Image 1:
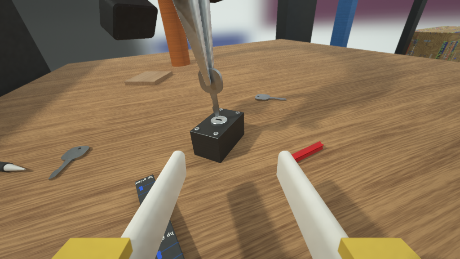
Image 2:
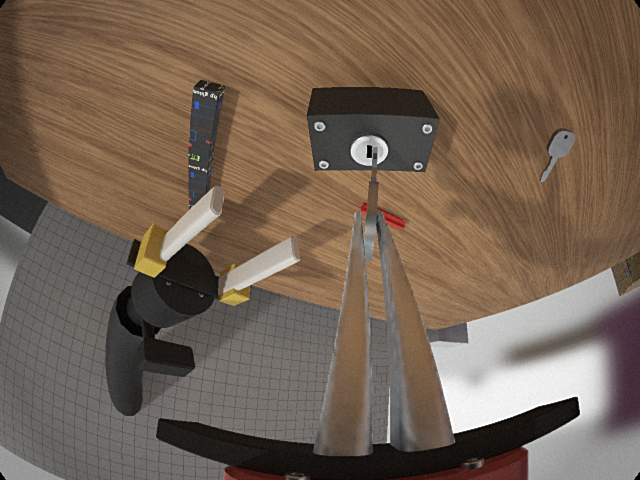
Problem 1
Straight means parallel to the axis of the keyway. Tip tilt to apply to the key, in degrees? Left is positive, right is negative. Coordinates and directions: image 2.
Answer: +7°
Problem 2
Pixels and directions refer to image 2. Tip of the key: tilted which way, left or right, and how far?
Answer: 7° to the right
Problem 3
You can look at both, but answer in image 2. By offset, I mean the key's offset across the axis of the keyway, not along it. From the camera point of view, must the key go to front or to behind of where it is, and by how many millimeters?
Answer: To behind, 3 mm
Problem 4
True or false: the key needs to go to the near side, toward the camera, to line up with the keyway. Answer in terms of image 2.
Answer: False
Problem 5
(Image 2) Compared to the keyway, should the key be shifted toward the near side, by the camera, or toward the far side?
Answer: Toward the far side, 3 mm.
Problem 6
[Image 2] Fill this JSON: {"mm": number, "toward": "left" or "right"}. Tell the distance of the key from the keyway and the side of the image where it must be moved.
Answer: {"mm": 3, "toward": "left"}
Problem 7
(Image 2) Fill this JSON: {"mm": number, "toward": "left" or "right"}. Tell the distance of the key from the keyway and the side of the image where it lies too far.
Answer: {"mm": 3, "toward": "right"}
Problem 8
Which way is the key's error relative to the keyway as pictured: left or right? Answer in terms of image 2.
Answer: Right
